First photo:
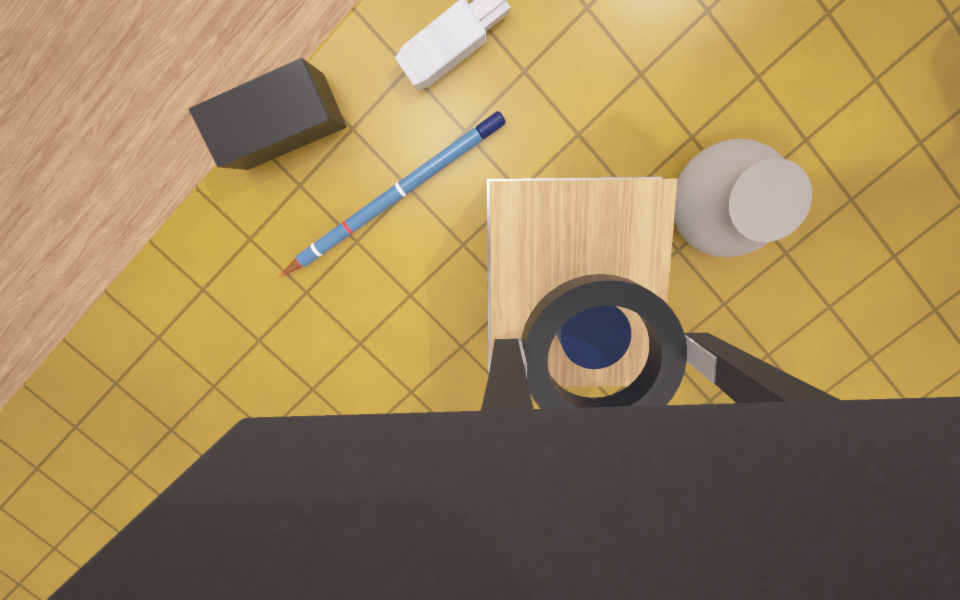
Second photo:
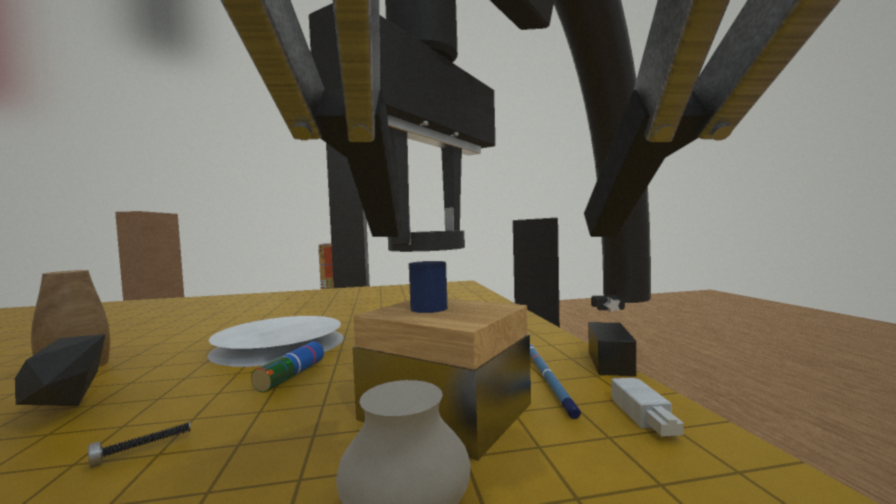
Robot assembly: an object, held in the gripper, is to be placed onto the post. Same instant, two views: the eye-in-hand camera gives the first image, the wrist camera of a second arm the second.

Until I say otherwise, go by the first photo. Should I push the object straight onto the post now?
Yes. It's lined up and straight, so push it straight on.
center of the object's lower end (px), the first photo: (596, 348)
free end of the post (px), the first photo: (596, 336)
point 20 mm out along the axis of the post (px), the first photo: (611, 357)
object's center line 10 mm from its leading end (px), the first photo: (604, 359)
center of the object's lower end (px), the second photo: (426, 248)
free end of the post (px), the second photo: (427, 262)
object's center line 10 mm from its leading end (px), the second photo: (426, 232)
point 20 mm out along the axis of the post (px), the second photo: (426, 230)
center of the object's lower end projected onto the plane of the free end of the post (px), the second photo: (427, 262)
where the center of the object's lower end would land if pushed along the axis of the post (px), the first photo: (590, 340)

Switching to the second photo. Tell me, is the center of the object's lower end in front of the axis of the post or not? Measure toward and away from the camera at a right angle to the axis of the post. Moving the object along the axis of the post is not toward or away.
no

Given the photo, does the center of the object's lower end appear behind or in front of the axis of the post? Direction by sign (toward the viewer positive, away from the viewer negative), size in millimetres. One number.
-2.3
